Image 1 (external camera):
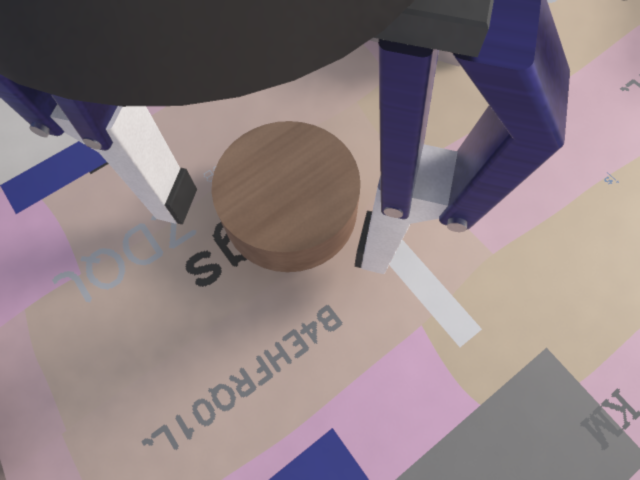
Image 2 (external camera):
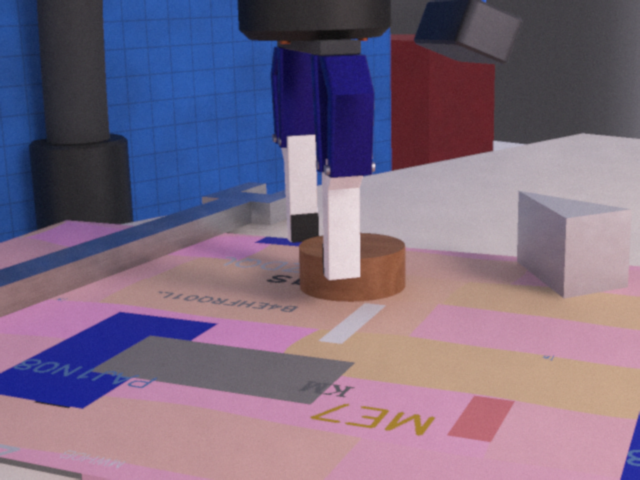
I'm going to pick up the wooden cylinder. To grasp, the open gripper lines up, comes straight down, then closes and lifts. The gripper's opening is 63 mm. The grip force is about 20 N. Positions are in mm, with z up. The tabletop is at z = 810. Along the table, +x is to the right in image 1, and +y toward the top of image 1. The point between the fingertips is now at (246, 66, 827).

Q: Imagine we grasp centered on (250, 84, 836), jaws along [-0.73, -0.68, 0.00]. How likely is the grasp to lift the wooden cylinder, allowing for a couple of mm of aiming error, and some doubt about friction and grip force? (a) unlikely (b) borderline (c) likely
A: a
